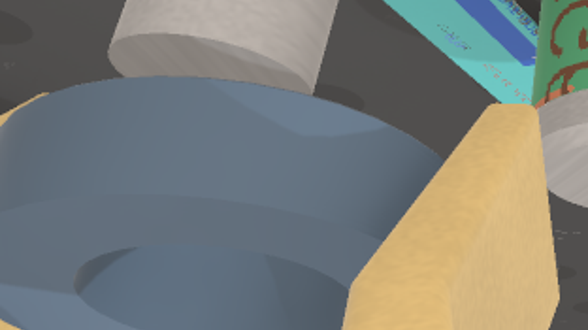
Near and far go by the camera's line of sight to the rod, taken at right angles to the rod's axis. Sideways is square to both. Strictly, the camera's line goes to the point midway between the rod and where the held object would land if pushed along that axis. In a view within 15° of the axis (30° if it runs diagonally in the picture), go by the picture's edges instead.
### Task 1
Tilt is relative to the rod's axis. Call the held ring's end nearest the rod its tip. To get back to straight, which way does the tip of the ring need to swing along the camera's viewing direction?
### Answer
Toward the camera
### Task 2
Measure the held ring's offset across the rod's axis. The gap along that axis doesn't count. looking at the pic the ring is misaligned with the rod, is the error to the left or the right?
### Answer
to the right
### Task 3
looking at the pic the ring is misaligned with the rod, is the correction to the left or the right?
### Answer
to the left
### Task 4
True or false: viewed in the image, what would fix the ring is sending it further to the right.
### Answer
False
